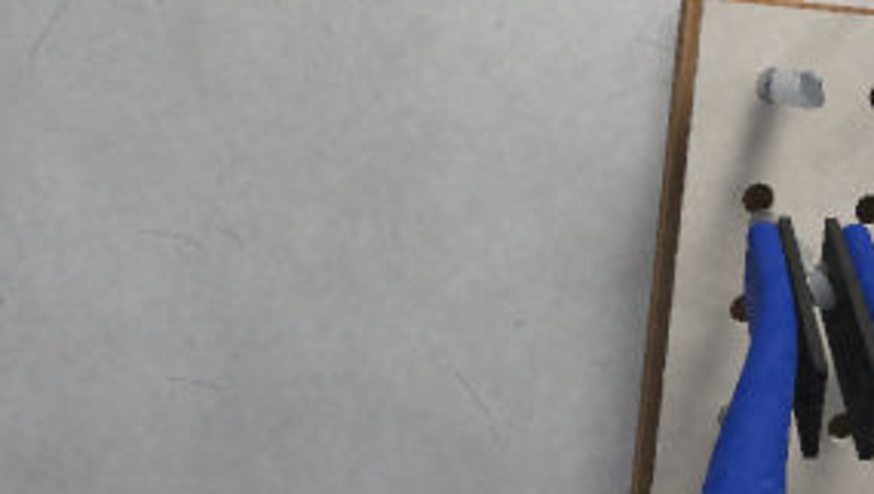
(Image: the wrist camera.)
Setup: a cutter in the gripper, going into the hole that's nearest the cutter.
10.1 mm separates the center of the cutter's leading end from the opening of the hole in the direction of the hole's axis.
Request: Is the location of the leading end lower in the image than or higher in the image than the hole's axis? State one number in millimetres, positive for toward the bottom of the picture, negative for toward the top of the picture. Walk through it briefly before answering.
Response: Leading end at (763, 224), hole at (759, 199)
Gap along the axis ≈ 10.1 mm
Pushed straight in, it lands at (757, 217)
Its miss has a component of 18.1 px toward the bottom of the picture
Scale that way ≈ 5.01 px/mm
Offset = 18.1 / 5.01 = 3.6 mm
=> 3.6
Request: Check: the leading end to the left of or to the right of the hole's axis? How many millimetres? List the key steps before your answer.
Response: Leading end at (763, 224), hole at (759, 199)
Gap along the axis ≈ 10.1 mm
Pushed straight in, it lands at (757, 217)
Its miss has a component of 1.3 px to the left
Scale that way ≈ 5.04 px/mm
Offset = 1.3 / 5.04 = 0.3 mm
=> 0.3 mm left
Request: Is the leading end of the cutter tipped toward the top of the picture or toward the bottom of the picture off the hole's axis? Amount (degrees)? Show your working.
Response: Leading end at (763, 224)
50 mm back along its center line: (804, 270)
If it were straight, that would be at (804, 270)
The difference has a component of 0.0 px toward the bottom of the picture
At about 6.77 px/mm, that's 0.0 / 6.77 = 0.0 mm
Its back end leans asin(0.0 / 50) = 0° that way
=> 0 degrees
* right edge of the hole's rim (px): (775, 199)
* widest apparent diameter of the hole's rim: 33 px
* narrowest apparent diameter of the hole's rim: 32 px
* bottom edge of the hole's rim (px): (758, 216)
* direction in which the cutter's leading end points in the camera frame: [0.00, -0.14, 0.99]
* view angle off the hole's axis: 9 degrees
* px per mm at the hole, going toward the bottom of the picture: 5.0
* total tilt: 0 degrees
